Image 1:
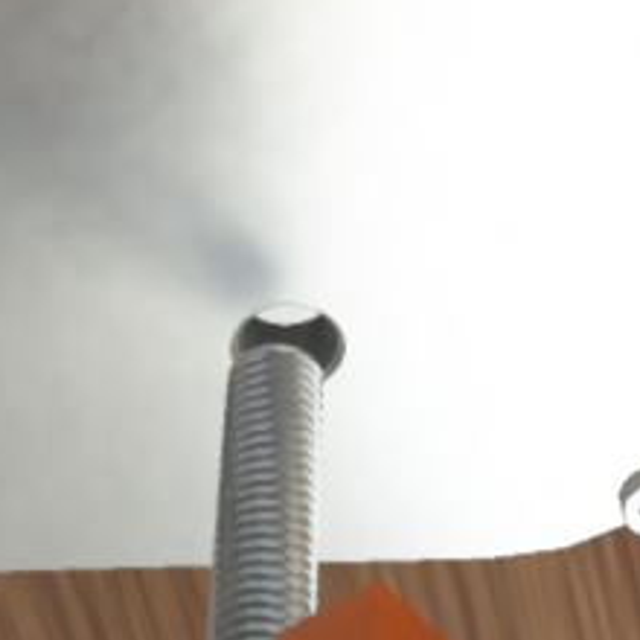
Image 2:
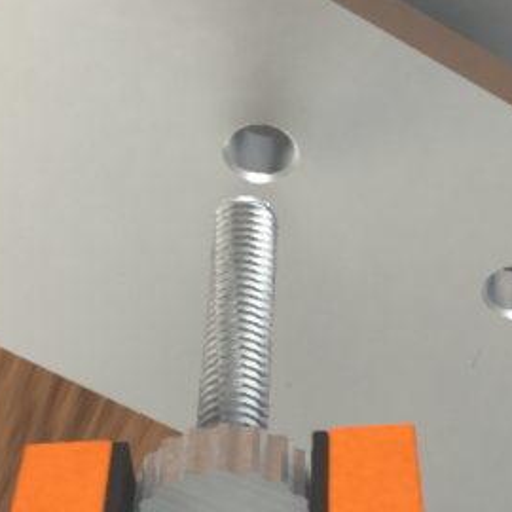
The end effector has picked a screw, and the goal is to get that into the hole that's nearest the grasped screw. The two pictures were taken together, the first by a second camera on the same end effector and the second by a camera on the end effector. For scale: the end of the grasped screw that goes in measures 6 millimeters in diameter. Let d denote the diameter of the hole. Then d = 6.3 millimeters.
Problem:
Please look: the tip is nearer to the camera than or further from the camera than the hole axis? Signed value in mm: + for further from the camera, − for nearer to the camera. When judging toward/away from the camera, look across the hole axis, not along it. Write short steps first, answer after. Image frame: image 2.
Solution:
Image 2: tip at [245, 218], hole at [260, 153]
Image 1: tip at [275, 377], hole at [288, 348]
Let g be the gap along the axis, d the offset away from image 2's camera, and s the offset to the right in image 2
s ≈ -0.5 mm
In image 2 it looks 6.1 mm out along the axis: 0.66 g + 0.75 d = 6.1
In image 1 it looks 1.7 mm out along the axis: 0.65 g - 0.68 d + 0.33 s = 1.7
Solving: g = 5.9 mm, d = 2.9 mm
Answer: 2.9
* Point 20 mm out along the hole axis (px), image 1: [291, 578]
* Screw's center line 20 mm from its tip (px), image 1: [261, 629]
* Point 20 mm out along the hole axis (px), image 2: [238, 306]
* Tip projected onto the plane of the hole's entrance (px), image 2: [252, 175]
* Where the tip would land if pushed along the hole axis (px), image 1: [274, 314]
